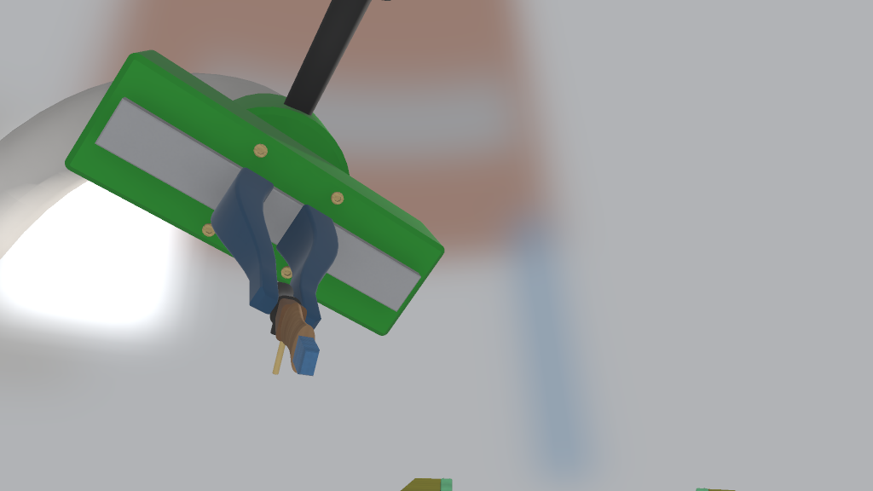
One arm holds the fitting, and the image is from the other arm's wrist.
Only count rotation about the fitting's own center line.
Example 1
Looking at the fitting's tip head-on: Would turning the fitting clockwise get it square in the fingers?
Yes

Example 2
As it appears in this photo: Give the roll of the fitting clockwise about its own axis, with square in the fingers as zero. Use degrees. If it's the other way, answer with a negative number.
-18
